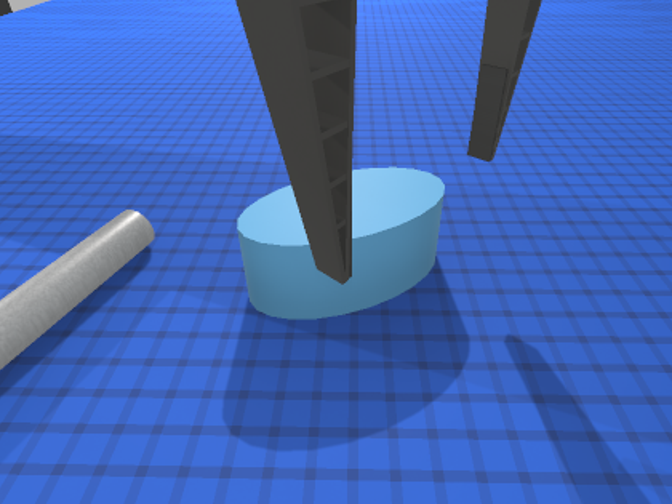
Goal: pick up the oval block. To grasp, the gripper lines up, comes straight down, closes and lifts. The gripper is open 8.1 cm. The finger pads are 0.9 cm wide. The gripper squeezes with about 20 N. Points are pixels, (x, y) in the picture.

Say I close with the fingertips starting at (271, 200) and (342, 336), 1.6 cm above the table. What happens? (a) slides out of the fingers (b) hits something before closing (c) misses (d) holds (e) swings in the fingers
d
